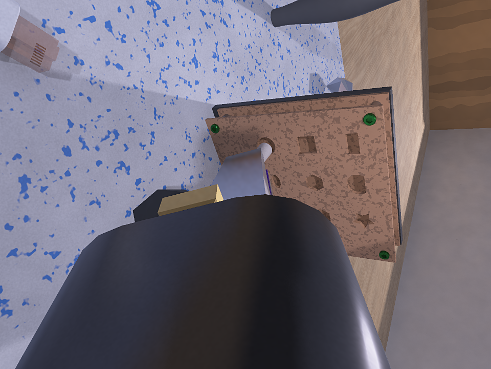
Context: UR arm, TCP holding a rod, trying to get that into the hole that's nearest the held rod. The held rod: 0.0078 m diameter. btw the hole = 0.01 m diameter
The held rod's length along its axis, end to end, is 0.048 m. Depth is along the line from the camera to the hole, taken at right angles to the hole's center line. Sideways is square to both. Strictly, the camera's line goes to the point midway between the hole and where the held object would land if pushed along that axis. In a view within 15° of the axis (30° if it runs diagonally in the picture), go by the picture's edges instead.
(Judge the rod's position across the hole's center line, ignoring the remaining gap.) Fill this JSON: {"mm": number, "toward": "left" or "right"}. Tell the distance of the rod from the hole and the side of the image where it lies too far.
{"mm": 0.8, "toward": "right"}
